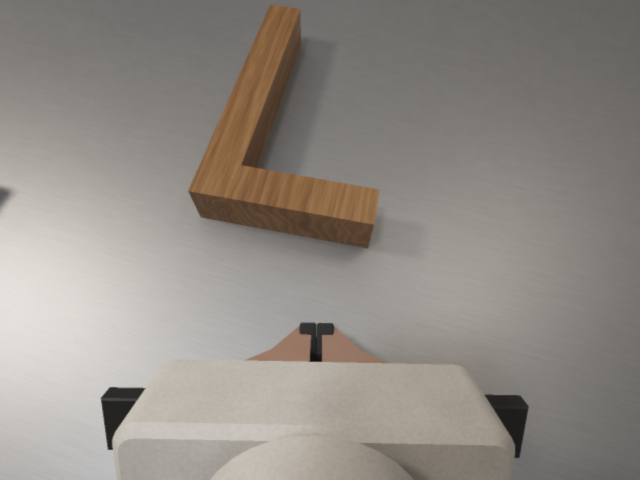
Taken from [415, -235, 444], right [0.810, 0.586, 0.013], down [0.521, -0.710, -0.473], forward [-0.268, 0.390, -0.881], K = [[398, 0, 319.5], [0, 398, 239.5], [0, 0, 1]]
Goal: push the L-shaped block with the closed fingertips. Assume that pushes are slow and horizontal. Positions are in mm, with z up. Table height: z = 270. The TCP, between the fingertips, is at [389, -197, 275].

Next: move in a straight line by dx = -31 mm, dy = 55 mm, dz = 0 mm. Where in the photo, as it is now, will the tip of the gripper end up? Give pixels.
[330, 209]

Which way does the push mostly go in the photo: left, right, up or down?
up

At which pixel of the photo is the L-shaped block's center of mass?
[269, 132]

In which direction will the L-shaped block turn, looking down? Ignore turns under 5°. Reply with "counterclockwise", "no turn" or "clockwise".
counterclockwise

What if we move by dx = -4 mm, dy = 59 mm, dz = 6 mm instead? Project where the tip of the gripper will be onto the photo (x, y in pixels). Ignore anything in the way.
[382, 226]
